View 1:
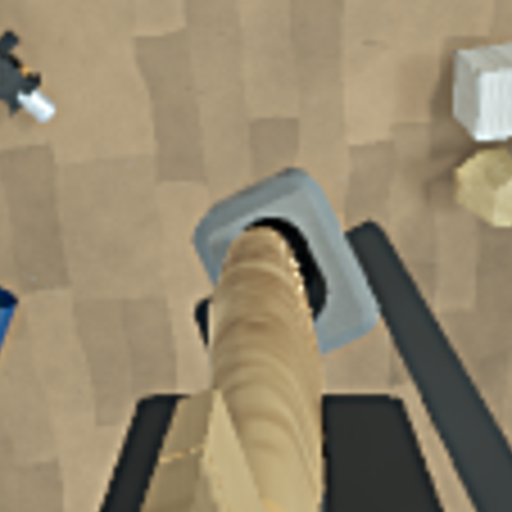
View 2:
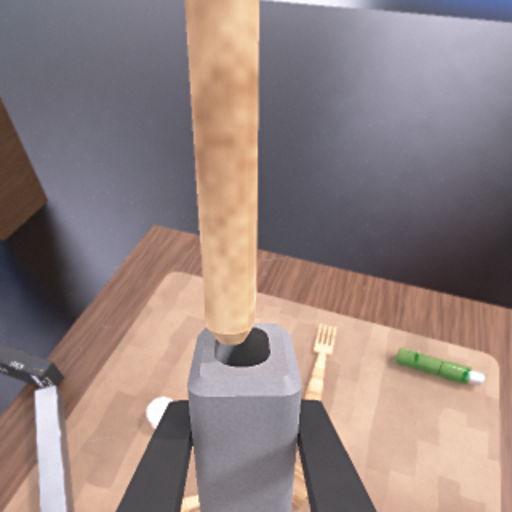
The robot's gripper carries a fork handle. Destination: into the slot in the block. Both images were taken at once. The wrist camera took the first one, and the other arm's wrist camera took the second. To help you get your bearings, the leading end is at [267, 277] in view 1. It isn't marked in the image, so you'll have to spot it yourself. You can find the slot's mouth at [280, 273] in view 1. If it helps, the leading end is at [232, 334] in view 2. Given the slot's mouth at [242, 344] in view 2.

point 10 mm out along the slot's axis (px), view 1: [281, 282]
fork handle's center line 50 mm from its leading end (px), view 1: [266, 340]
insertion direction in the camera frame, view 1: [0.04, -0.12, 0.99]
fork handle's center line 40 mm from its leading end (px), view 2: [226, 102]
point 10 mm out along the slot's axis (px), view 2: [241, 299]
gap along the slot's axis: 2.1 mm
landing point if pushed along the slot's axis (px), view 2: [232, 343]
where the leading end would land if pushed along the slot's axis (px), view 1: [267, 275]
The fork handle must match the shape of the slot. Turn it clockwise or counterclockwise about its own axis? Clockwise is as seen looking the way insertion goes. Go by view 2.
counterclockwise
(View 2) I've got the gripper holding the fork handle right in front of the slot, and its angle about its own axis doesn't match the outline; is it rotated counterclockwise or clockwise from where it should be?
It's rotated 5.6° clockwise from where it should be.
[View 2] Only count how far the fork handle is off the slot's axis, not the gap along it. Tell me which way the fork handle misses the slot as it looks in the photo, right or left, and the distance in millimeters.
Left, 2.0 millimeters
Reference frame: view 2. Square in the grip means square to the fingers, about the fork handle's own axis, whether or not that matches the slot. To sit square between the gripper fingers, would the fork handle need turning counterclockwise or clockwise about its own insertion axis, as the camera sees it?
Clockwise
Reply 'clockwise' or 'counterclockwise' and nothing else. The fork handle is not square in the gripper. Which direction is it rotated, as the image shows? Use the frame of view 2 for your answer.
counterclockwise
